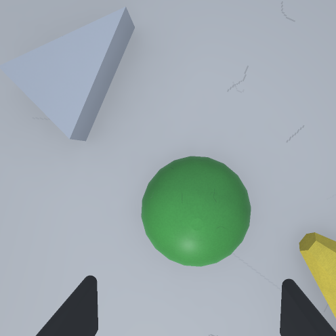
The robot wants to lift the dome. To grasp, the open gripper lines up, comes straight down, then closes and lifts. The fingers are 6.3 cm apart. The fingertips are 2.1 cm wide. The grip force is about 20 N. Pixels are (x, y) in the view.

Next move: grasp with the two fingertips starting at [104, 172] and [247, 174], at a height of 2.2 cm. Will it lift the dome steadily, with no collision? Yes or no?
No
